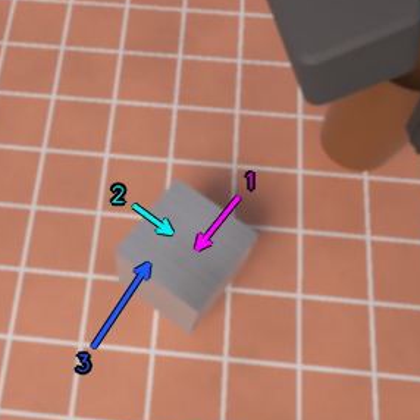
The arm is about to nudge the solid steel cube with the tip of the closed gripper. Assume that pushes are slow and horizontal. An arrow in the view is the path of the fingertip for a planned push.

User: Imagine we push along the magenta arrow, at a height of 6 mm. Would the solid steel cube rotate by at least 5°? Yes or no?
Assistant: No
